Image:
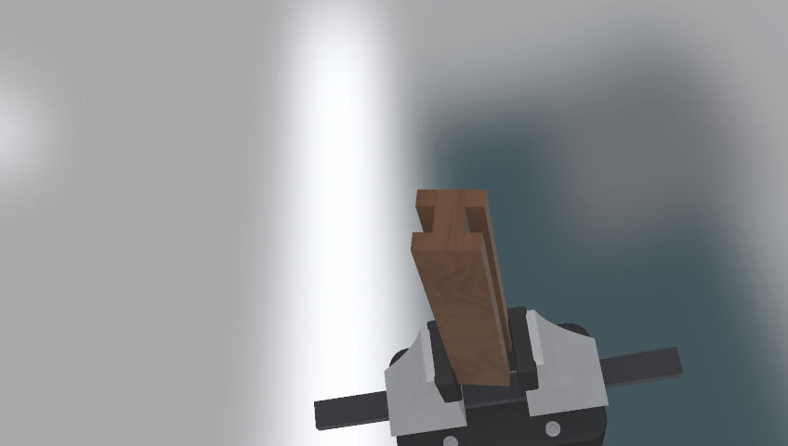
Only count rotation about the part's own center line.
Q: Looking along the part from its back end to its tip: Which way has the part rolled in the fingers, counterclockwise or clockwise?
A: Counterclockwise

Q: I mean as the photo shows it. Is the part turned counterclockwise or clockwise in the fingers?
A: Clockwise
